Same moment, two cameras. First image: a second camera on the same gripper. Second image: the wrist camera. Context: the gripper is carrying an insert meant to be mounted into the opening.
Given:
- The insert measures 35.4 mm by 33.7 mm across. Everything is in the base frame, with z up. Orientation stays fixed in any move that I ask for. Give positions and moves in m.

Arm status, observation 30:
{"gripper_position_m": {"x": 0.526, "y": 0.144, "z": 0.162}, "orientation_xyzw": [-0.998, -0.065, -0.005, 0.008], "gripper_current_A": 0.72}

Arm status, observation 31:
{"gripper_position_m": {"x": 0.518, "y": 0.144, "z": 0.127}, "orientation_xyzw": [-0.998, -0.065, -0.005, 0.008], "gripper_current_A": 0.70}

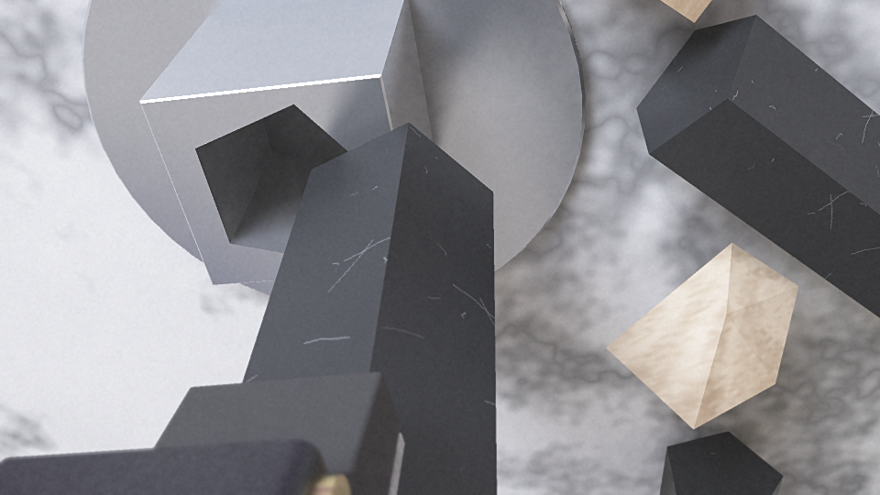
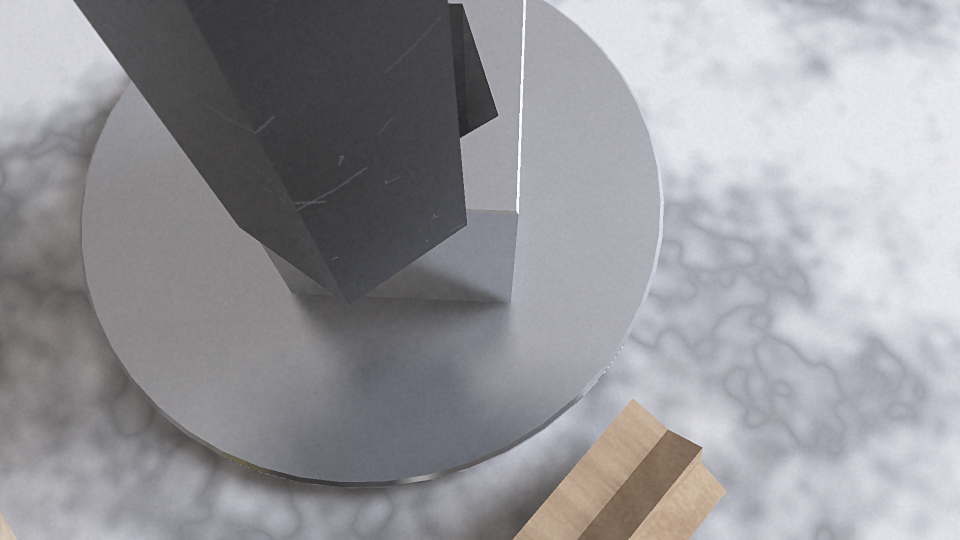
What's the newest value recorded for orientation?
[-0.998, -0.065, -0.005, 0.008]

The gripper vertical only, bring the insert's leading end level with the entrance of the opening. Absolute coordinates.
{"x": 0.518, "y": 0.144, "z": 0.123}

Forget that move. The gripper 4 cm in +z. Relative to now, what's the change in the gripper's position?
{"x": 0.000, "y": 0.000, "z": 0.040}
